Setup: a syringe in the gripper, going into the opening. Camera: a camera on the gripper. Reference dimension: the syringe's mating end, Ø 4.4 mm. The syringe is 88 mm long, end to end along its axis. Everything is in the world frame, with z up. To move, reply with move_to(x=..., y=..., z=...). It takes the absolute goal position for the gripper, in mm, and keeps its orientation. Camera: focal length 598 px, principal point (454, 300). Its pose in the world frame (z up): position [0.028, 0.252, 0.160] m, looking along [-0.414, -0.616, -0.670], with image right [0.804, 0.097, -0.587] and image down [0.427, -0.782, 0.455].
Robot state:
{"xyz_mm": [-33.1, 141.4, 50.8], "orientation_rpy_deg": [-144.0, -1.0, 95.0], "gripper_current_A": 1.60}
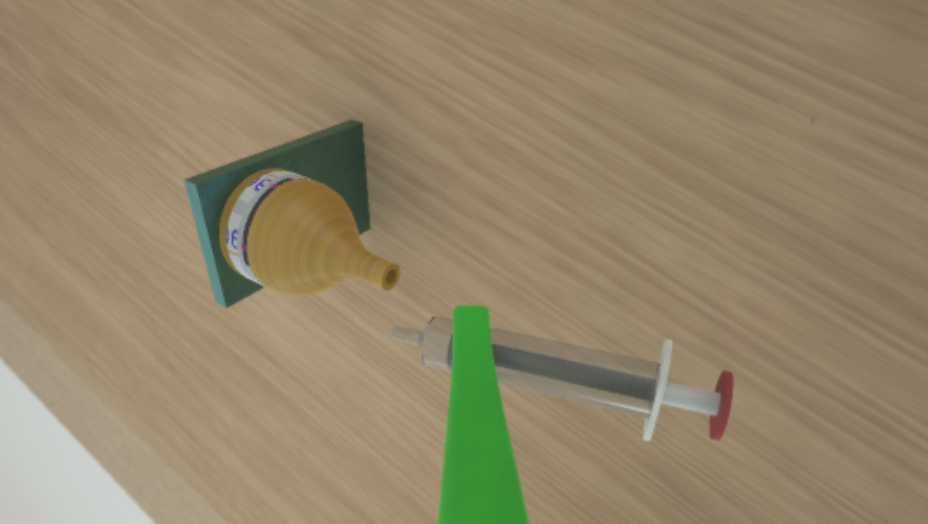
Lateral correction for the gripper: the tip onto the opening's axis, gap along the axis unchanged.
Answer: move_to(x=-34.0, y=150.0, z=39.1)
